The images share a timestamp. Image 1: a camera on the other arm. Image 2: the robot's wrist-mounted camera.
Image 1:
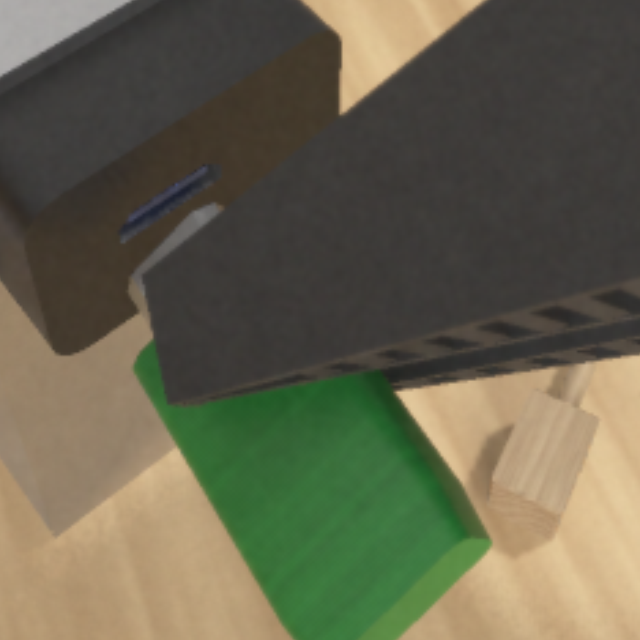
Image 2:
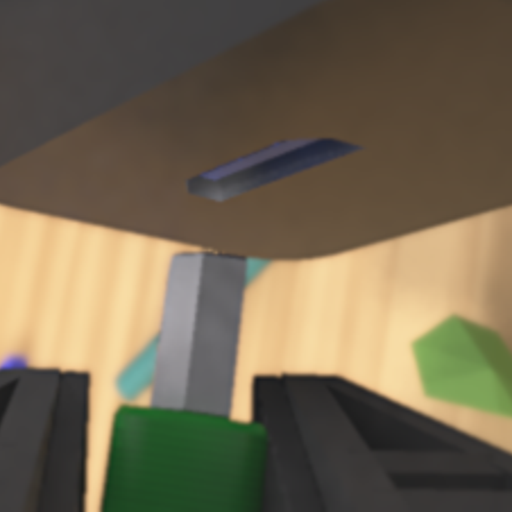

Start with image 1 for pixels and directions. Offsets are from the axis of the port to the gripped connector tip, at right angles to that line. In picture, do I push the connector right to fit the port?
Yes
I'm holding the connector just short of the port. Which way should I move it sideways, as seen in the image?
Right.
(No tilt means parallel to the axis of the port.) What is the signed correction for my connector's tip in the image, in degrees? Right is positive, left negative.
-6°
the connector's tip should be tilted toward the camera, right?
yes
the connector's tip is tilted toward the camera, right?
no
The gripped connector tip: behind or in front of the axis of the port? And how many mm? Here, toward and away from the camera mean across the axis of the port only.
in front, 3 mm
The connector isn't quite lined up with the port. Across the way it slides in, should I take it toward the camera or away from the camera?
away
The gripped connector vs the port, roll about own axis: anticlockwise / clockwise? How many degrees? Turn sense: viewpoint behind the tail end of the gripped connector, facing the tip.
anticlockwise, 34°
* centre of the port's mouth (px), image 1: (171, 199)
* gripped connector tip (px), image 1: (171, 246)
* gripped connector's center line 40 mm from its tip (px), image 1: (371, 552)
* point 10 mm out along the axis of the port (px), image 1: (223, 258)
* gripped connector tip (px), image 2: (203, 270)
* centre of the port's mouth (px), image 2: (260, 169)
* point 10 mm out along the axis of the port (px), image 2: (264, 328)
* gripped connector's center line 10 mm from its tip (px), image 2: (182, 438)
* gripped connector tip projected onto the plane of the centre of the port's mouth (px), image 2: (203, 179)
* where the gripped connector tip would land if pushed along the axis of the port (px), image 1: (140, 210)
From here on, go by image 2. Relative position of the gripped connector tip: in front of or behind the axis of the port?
behind
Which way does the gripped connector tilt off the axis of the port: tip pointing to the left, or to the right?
right
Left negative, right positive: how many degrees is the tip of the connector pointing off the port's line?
7°
